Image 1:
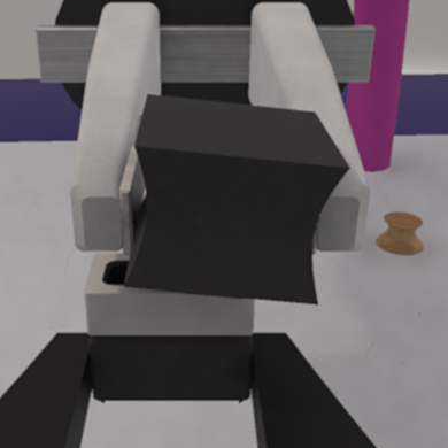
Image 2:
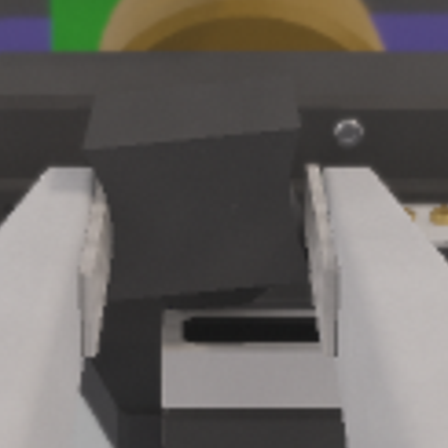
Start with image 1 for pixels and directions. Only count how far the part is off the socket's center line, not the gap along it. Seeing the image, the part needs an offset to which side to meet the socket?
The left
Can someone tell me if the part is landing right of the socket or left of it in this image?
It's landing right of it.
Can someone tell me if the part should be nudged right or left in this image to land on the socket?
It should be nudged left.
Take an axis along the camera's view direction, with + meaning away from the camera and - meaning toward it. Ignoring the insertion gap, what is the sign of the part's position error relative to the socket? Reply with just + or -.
-
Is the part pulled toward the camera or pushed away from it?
pulled
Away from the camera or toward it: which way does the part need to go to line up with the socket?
away
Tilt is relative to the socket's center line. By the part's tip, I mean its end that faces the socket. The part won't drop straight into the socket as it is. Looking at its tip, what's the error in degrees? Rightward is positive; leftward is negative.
-6°
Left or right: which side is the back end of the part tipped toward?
Right
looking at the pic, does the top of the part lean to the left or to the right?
right
